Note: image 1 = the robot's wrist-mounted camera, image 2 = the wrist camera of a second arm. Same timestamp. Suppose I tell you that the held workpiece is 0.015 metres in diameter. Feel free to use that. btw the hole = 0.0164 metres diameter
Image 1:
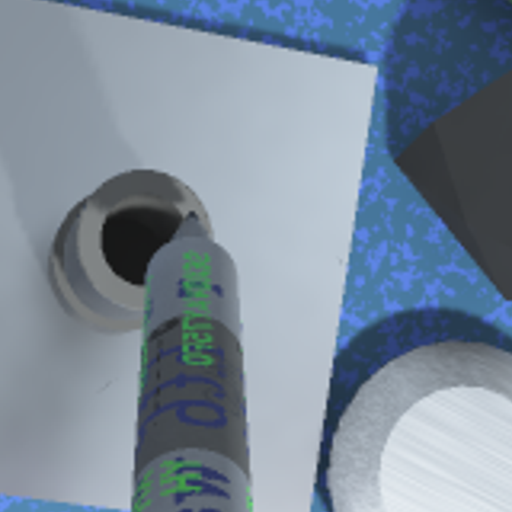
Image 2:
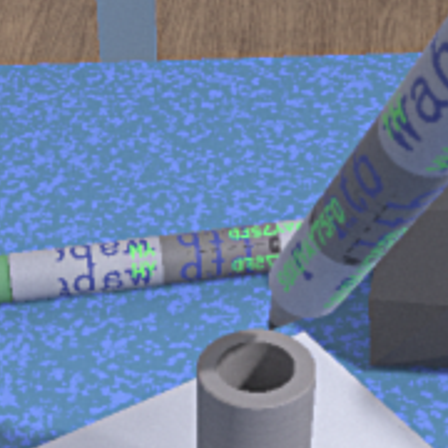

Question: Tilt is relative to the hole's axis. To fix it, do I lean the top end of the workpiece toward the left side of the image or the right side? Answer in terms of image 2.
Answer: Left side
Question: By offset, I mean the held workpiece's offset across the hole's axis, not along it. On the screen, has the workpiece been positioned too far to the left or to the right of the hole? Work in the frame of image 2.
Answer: It has been positioned too far to the right.
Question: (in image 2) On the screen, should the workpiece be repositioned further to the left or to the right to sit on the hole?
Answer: It should be repositioned further to the left.
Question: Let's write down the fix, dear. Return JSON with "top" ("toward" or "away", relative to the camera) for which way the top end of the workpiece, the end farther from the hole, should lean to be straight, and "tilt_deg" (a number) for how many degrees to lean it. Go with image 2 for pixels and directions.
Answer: {"top": "away", "tilt_deg": 29}
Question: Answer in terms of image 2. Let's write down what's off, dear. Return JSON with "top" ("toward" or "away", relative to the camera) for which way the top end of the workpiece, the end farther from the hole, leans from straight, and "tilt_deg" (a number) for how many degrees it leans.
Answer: {"top": "toward", "tilt_deg": 29}
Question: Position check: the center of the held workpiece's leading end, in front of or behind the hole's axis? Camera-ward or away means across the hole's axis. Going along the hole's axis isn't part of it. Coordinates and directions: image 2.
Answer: behind
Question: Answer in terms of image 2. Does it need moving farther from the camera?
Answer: No.
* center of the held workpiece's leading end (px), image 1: x=192, y=215
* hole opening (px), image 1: x=145, y=240
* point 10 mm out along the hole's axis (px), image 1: x=153, y=234
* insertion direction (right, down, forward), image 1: [-0.17, -0.15, 0.97]
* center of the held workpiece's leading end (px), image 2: x=270, y=327
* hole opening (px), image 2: x=255, y=366
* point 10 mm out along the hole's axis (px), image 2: x=257, y=331
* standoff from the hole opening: 4.0 mm
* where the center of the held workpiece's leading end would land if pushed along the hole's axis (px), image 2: x=270, y=340
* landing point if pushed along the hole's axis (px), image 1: x=188, y=218
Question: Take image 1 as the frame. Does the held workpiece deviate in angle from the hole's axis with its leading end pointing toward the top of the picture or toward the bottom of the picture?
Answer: up
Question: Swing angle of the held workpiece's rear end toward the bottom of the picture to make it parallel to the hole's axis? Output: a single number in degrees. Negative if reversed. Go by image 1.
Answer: -30
